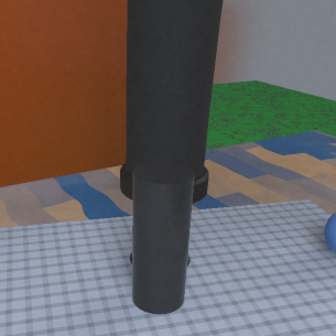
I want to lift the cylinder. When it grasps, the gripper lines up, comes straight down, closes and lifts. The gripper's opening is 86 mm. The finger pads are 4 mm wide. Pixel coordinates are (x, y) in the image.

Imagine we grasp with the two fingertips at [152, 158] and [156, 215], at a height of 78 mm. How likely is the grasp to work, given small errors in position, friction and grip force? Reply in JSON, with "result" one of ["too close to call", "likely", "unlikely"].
{"result": "too close to call"}
